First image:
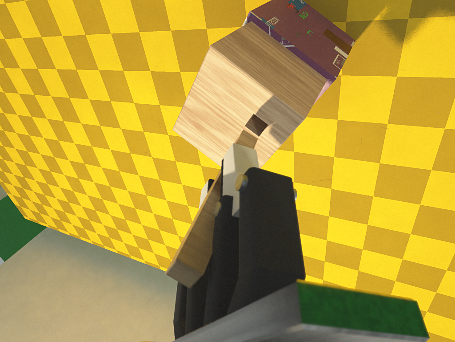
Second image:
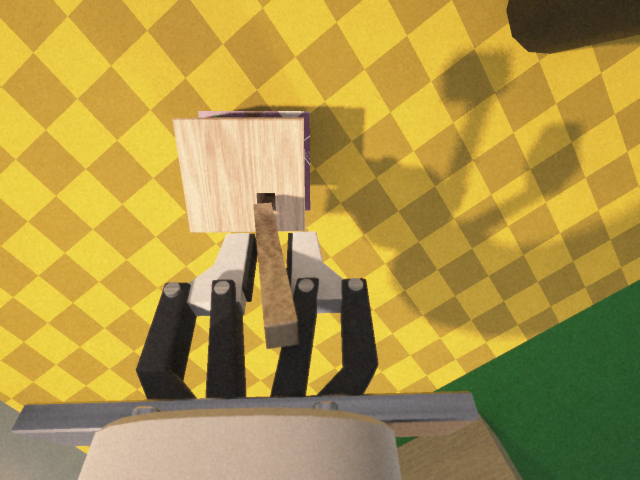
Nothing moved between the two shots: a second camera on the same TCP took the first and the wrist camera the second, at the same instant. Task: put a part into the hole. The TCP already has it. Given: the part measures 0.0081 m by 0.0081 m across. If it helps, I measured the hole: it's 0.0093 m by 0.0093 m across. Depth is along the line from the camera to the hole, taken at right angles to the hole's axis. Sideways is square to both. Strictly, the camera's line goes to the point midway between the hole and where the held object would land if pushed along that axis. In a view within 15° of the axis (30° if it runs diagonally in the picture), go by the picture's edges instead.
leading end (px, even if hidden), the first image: (246, 139)
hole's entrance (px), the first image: (256, 125)
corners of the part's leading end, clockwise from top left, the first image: (243, 130), (256, 138), (248, 149), (236, 141)
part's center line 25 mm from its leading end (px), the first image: (233, 167)
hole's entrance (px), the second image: (266, 201)
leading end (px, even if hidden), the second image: (263, 211)
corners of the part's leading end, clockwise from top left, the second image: (254, 204), (270, 203), (271, 217), (255, 218)
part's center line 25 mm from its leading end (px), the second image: (266, 235)
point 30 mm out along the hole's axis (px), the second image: (258, 220)
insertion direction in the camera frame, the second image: [-0.05, -0.37, 0.93]
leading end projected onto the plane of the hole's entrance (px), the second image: (266, 203)
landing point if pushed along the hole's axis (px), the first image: (257, 126)
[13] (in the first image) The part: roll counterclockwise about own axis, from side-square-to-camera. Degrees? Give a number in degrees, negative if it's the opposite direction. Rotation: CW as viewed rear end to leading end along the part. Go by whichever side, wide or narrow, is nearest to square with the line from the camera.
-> -9
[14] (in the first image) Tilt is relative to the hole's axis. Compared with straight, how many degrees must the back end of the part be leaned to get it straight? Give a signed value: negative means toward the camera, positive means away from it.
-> +10°
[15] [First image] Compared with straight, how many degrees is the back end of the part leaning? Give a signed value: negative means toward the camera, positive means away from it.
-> -10°
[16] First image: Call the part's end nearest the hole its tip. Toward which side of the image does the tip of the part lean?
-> Left
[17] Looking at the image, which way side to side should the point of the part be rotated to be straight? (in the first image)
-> Right
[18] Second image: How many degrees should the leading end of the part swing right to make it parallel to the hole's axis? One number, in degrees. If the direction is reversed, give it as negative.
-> 12
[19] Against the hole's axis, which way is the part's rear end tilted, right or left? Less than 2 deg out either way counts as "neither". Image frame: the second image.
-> right
